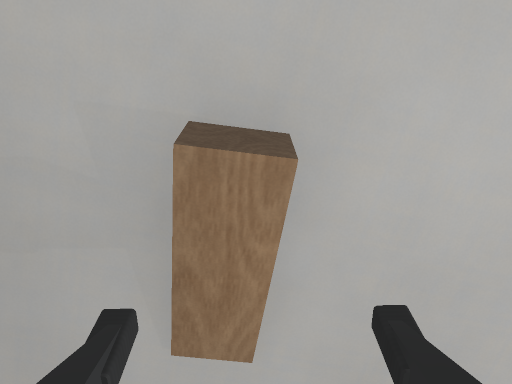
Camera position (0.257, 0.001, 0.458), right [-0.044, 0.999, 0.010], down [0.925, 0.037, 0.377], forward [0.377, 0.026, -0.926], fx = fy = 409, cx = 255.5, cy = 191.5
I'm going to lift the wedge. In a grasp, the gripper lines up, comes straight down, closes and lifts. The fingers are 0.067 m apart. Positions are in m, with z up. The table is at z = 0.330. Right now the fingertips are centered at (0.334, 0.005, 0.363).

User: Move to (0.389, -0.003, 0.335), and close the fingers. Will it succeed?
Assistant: No

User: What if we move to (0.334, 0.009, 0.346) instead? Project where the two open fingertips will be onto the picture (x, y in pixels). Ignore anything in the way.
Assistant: (162, 286) and (370, 283)
